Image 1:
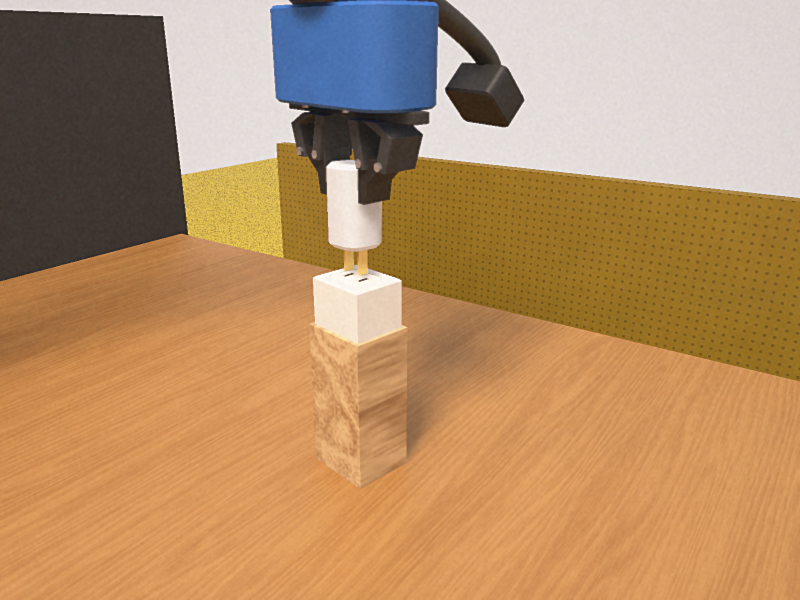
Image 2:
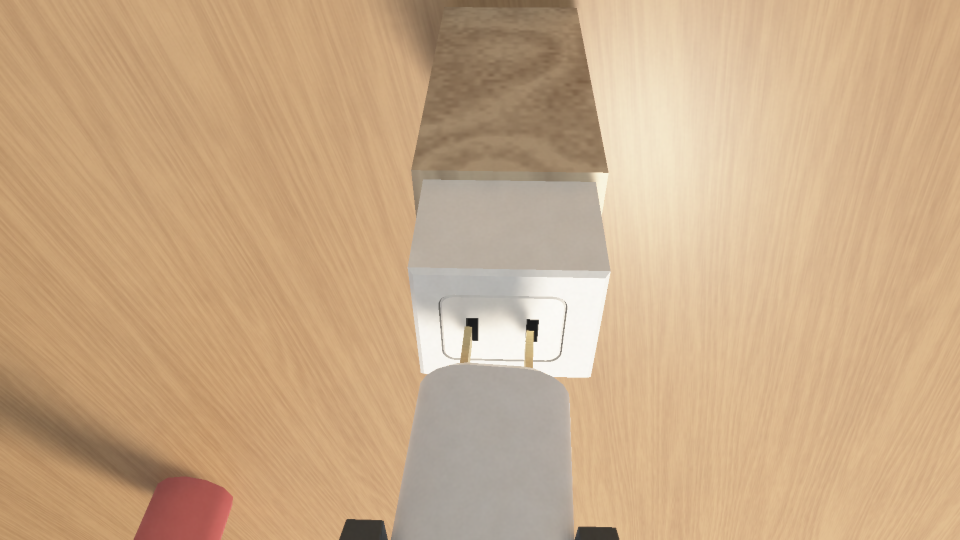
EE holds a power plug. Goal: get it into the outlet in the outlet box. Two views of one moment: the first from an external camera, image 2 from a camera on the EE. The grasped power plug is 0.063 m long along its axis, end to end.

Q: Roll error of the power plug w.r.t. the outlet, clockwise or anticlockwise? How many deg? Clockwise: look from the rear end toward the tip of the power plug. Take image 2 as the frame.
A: 1.2° clockwise

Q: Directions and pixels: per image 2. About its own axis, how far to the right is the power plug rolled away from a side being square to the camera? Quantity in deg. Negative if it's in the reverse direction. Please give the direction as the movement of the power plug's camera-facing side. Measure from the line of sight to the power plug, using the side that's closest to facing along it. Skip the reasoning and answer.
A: -1.0

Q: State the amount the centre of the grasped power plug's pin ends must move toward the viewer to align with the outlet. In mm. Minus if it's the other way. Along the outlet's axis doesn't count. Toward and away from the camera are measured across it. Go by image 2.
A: -0.7

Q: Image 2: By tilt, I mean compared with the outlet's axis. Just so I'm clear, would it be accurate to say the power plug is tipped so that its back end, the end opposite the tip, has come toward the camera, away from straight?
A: Yes

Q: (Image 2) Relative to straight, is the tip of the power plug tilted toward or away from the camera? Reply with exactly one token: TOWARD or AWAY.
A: AWAY

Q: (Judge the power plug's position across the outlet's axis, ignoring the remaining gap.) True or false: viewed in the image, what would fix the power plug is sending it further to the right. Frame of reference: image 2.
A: True

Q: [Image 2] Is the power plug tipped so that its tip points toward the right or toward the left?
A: Its tip points toward the right.

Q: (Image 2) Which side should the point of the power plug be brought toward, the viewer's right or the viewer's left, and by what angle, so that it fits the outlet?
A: The viewer's left, 2.4°
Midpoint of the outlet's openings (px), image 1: (355, 277)
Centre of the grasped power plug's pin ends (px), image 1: (355, 272)
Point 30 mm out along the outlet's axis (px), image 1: (354, 227)
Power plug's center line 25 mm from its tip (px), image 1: (354, 230)
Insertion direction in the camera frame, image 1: [0.00, 0.93, 0.36]
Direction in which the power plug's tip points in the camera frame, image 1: [0.00, 0.95, 0.31]
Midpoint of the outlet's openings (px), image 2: (502, 330)
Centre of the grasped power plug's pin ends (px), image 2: (498, 337)
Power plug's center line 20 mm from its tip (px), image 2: (492, 418)
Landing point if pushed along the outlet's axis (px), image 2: (498, 328)
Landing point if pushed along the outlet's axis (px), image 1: (355, 276)

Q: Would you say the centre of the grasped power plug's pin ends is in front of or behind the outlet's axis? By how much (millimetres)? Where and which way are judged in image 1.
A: 1.0 mm behind
